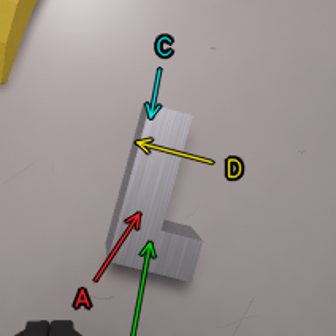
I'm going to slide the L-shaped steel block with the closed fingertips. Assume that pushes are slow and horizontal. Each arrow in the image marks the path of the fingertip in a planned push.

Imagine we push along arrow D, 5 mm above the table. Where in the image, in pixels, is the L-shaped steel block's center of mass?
(151, 198)

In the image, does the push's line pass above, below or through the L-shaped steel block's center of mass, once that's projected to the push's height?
Above it

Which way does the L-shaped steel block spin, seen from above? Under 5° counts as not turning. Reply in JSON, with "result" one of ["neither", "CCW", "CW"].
{"result": "CCW"}
